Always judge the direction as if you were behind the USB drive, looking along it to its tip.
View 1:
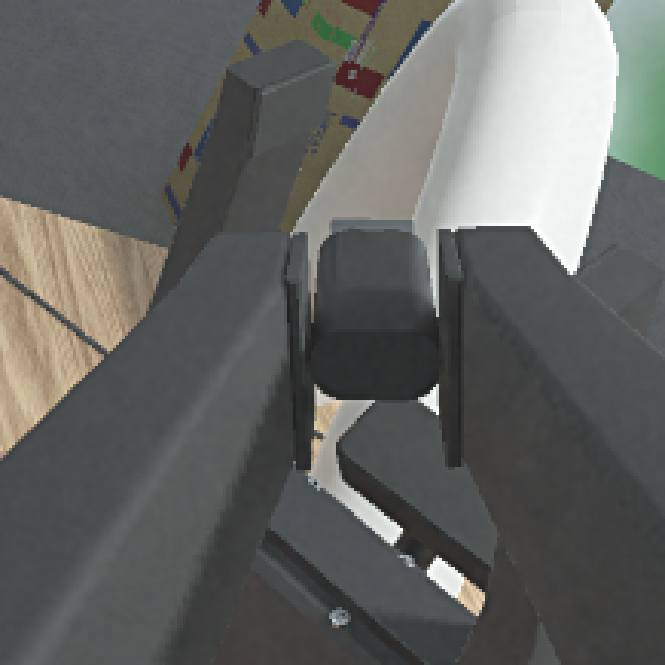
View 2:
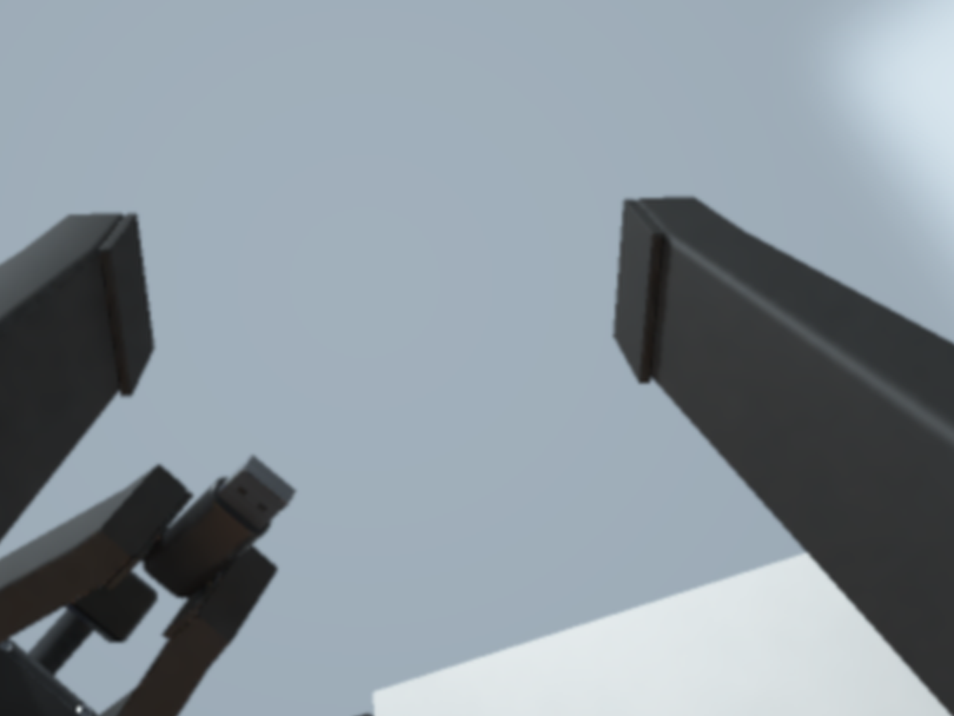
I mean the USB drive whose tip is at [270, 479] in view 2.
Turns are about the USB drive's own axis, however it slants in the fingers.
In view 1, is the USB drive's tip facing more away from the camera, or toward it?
away

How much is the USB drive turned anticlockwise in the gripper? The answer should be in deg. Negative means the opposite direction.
-2
